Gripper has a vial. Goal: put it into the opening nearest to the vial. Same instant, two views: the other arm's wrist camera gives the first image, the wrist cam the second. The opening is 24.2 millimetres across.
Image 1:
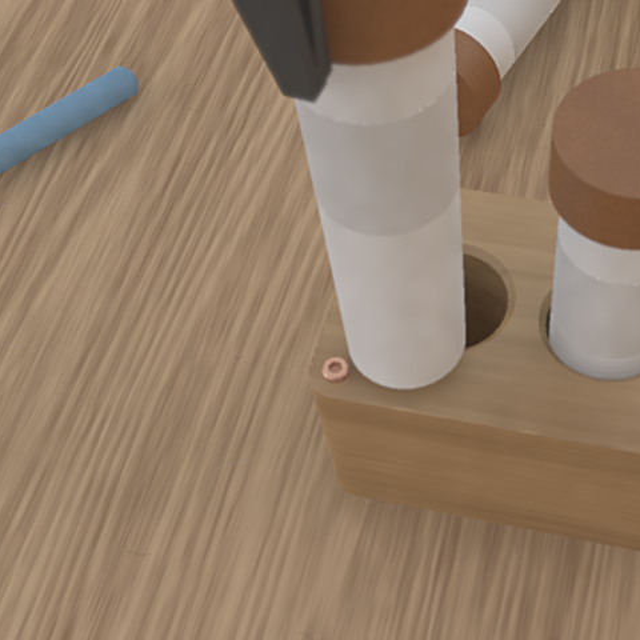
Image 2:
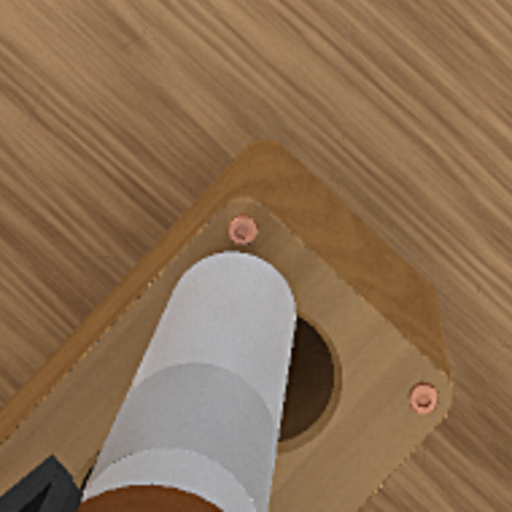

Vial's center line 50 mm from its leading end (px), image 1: (384, 158)
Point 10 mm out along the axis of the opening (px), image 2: (261, 406)
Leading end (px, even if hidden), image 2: (232, 313)
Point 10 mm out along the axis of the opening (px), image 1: (445, 264)
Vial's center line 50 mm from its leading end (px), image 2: (189, 462)
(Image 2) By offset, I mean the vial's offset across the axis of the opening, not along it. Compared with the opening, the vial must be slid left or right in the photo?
Right
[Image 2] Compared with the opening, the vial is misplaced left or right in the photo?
Left
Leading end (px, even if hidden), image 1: (407, 341)
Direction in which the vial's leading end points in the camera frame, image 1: [0.04, 0.50, 0.86]
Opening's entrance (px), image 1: (447, 295)
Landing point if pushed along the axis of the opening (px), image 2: (233, 310)
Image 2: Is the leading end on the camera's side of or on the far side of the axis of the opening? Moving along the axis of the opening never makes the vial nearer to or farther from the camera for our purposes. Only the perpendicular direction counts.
Camera's side
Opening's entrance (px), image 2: (266, 379)
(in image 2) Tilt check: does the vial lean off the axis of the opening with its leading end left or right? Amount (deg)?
0 degrees
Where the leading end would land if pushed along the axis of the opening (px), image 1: (407, 344)
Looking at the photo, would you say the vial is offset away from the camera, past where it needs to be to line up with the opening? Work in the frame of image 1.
No
